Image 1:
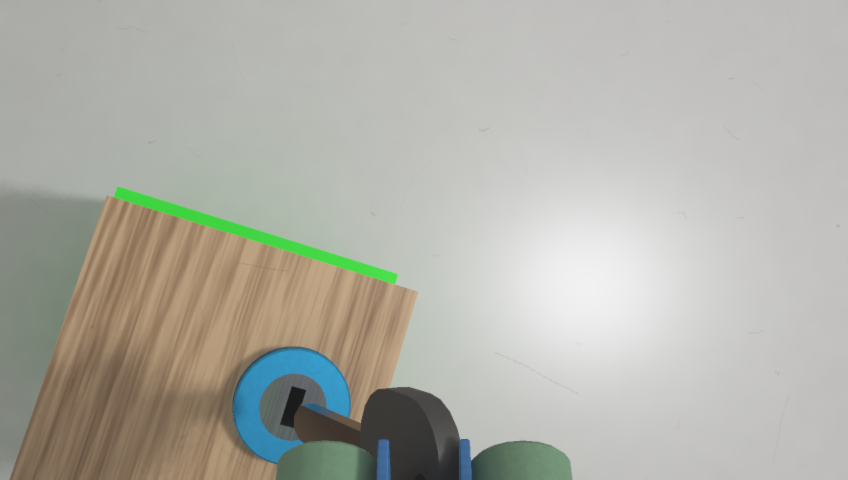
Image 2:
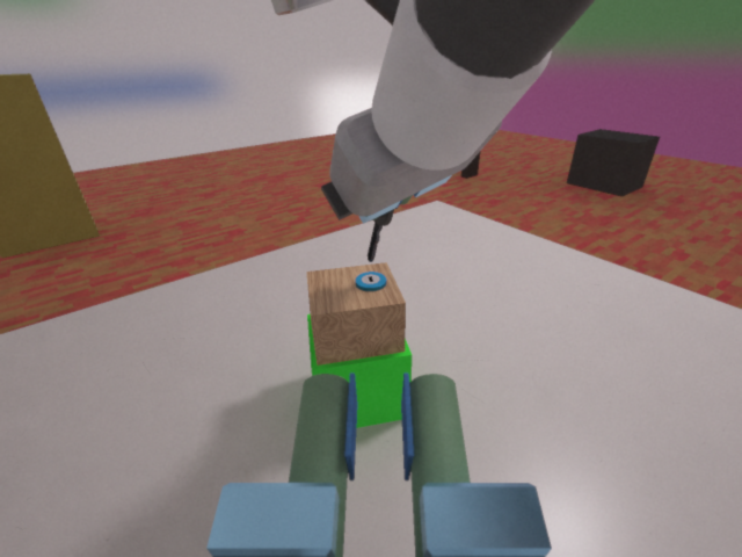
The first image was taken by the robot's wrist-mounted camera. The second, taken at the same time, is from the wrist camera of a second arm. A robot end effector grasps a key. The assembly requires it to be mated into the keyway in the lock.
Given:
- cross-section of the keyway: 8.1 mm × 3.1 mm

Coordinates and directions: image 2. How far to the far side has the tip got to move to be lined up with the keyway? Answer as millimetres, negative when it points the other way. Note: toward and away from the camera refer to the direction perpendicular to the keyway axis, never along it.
0.0
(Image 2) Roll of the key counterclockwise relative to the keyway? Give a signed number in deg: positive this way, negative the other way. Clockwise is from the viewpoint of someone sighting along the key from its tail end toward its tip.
17
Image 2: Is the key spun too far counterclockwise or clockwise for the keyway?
Counterclockwise
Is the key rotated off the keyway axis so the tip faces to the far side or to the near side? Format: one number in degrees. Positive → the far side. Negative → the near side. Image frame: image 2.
-7
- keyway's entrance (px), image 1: (293, 407)
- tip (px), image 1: (300, 422)
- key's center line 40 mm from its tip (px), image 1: (403, 472)
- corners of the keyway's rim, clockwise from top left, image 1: (291, 385), (306, 389), (294, 428), (279, 424)
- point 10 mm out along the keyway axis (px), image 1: (298, 416)
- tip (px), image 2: (370, 261)
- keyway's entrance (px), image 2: (370, 279)
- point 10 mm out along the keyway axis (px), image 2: (370, 267)
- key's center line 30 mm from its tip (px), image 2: (379, 222)
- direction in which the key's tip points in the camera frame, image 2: [-0.22, 0.89, 0.39]
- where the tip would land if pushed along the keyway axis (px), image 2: (370, 279)
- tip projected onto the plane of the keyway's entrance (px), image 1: (293, 407)
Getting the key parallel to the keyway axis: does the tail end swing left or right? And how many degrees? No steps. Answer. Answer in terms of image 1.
left, 16°
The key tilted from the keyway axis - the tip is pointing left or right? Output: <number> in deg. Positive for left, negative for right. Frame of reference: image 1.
16
